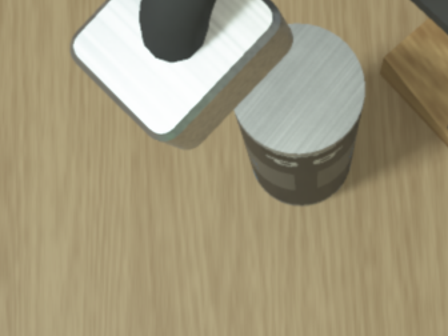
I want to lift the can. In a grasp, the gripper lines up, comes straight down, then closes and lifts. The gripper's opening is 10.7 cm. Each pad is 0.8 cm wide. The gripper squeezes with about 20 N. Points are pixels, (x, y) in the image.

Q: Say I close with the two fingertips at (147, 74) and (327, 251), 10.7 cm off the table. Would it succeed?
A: No
